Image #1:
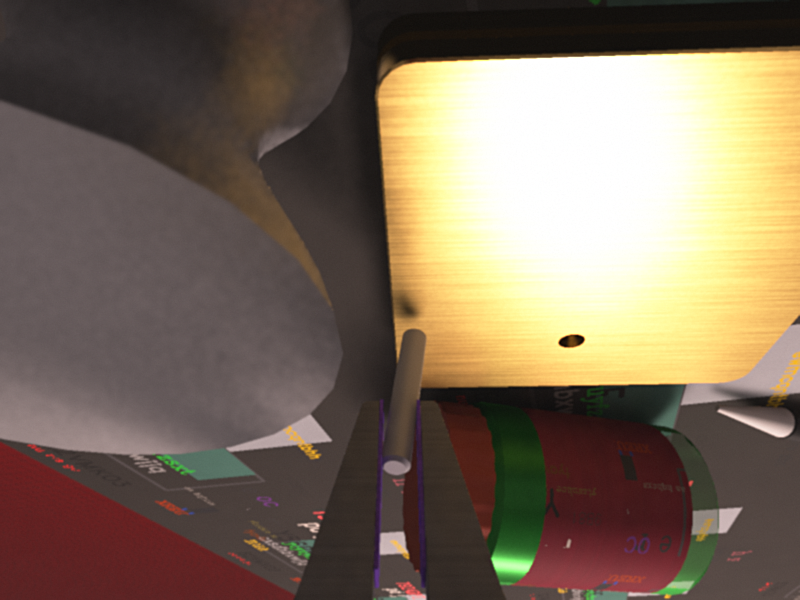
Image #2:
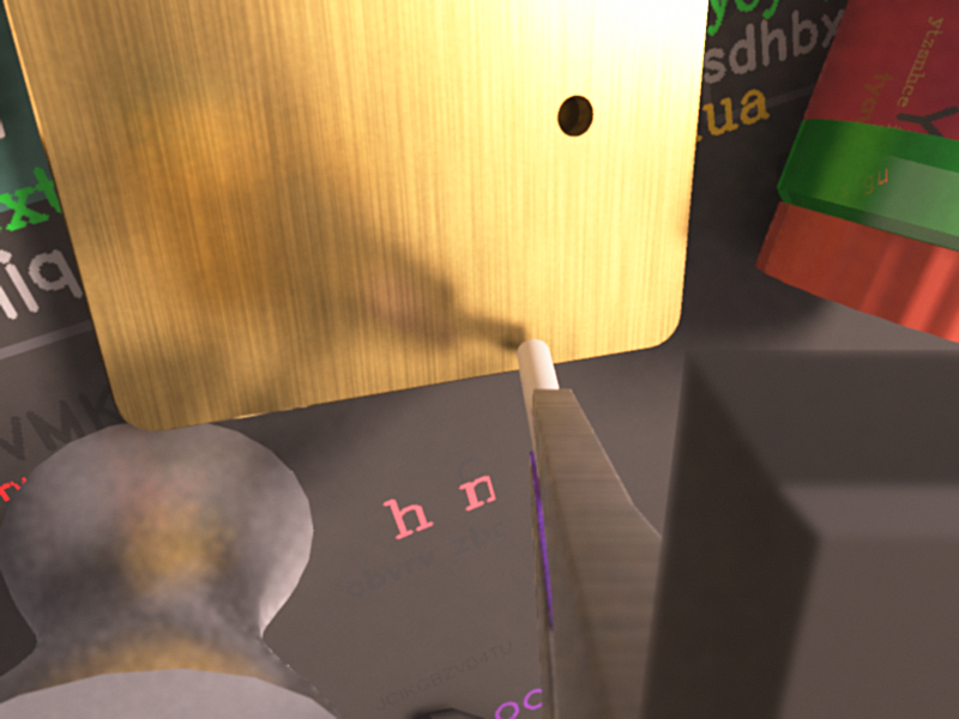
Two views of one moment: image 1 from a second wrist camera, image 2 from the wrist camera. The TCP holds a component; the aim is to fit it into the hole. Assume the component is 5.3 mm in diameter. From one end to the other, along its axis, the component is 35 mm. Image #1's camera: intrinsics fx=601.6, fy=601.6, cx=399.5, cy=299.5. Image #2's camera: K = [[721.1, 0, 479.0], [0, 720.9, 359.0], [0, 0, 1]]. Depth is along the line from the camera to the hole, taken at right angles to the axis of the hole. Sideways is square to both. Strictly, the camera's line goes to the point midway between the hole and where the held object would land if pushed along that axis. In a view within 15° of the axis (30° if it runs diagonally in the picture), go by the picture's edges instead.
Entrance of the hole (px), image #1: [571, 341]
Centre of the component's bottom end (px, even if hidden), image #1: [414, 335]
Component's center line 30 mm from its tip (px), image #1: [398, 445]
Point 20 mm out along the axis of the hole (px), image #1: [587, 420]
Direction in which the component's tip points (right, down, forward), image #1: [0.12, -0.61, 0.78]
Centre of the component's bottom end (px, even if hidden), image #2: [532, 351]
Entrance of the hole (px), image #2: [575, 116]
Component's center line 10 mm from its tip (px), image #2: [539, 383]
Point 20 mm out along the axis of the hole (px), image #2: [642, 129]
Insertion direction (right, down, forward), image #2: [-0.31, -0.38, 0.87]
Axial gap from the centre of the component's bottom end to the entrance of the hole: 3.1 mm
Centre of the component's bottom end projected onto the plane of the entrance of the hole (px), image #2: [525, 344]
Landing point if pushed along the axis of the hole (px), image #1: [414, 323]
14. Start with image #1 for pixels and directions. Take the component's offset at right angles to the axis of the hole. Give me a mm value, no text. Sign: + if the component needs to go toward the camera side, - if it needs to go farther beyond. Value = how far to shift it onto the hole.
-13.8
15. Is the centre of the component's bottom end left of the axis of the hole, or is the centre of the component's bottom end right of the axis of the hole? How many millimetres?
Left, 34.6 mm
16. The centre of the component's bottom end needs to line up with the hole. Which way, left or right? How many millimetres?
Right, 34.6 mm
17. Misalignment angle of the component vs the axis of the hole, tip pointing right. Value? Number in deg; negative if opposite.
+4
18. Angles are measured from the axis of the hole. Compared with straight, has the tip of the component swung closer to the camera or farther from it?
farther
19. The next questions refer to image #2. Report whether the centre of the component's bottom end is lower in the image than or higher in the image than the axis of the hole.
Lower
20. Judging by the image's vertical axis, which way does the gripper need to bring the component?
Up
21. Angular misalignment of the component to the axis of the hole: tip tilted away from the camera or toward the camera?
Away
